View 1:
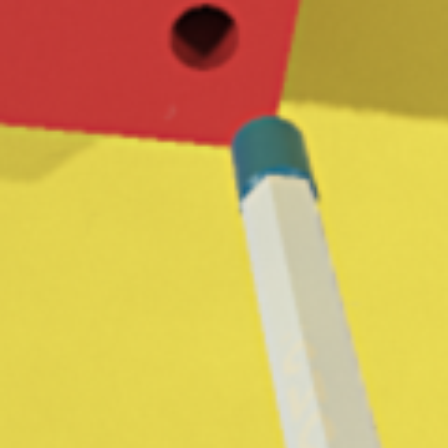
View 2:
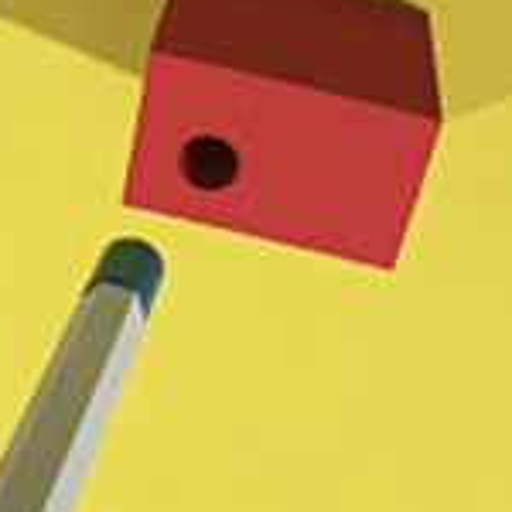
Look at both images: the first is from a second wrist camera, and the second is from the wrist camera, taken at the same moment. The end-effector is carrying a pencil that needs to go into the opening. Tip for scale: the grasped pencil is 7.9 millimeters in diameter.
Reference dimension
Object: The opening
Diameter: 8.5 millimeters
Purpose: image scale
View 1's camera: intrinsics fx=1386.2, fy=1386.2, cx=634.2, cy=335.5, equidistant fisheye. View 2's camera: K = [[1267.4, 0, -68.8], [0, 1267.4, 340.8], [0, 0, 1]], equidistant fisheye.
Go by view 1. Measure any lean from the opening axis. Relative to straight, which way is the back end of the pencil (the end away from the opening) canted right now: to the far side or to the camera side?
Far side
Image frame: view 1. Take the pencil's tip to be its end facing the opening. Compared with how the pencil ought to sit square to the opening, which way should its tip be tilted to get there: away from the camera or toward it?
Away from the camera
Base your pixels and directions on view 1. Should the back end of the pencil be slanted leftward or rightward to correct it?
It should be slanted leftward.
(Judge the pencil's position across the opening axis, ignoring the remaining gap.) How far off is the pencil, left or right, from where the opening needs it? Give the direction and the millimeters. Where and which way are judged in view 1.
5.7 mm right
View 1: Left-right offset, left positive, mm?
-5.7 mm
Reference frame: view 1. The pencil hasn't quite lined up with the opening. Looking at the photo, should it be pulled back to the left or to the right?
It should be pulled back to the left.
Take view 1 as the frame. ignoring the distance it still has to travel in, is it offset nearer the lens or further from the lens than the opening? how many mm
further from the lens, 1.7 mm
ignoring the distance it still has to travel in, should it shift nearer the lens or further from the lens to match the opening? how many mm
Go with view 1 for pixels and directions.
nearer the lens, 1.7 mm
